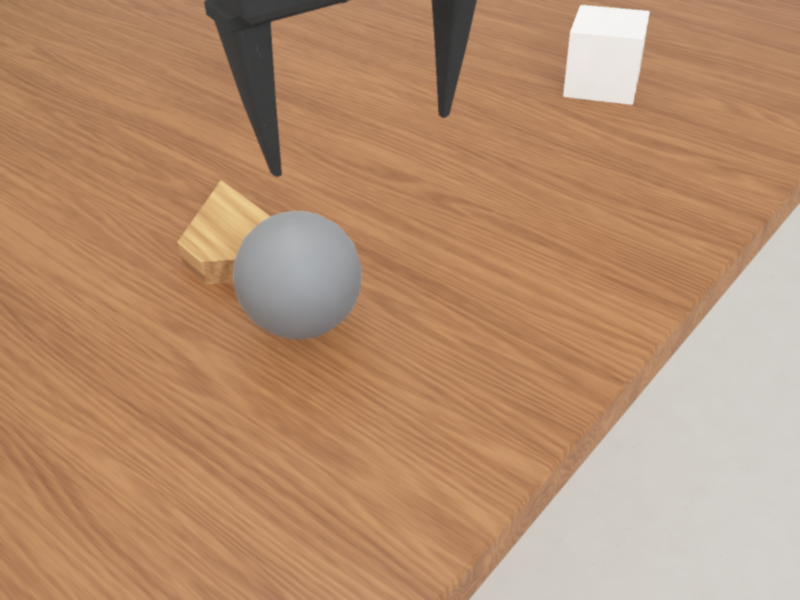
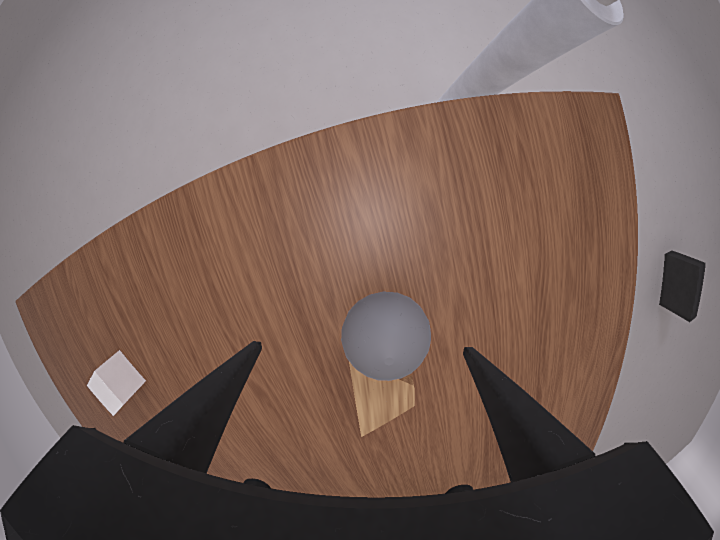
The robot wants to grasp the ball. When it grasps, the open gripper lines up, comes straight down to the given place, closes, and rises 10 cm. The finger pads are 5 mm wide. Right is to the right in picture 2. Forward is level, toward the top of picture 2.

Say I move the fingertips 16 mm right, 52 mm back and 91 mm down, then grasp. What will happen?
It's held firmly, and lifts cleanly.
